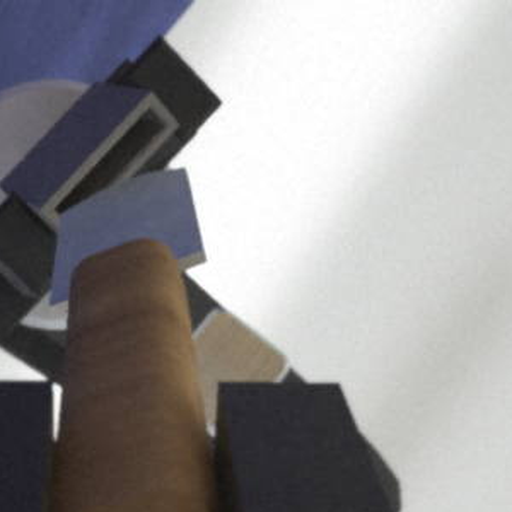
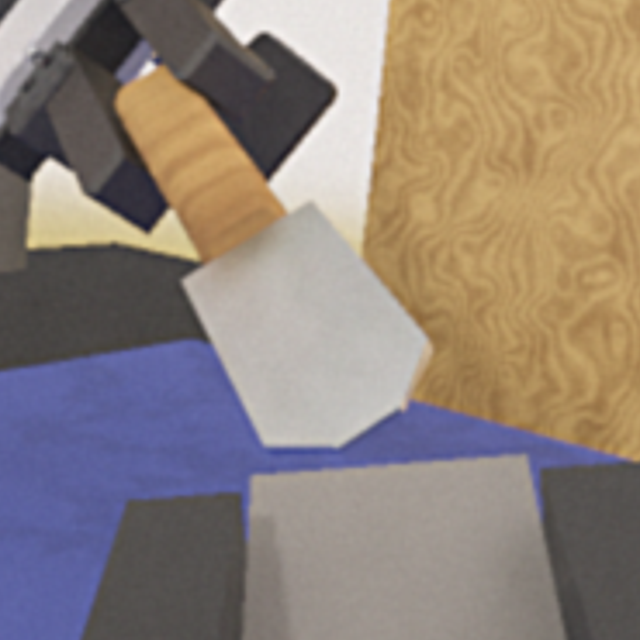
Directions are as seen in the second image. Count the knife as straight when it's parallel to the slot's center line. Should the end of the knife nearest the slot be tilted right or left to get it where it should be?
left

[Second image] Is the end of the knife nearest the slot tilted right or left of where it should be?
right

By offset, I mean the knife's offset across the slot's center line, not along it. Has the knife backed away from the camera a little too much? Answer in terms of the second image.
No

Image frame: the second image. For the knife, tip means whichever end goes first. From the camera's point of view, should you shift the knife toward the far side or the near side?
The far side

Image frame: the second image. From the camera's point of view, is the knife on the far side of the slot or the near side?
The near side

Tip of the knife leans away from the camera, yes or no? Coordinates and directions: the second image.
No

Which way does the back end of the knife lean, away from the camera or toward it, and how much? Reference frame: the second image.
Away from the camera, 7 degrees.

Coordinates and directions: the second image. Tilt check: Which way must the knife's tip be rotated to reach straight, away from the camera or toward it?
The tip must be rotated 7° away from the camera.

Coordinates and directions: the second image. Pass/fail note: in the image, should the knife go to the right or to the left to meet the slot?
To the right

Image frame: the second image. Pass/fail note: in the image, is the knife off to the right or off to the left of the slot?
Off to the left

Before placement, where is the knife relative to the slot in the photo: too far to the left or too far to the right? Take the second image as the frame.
It's too far to the left.
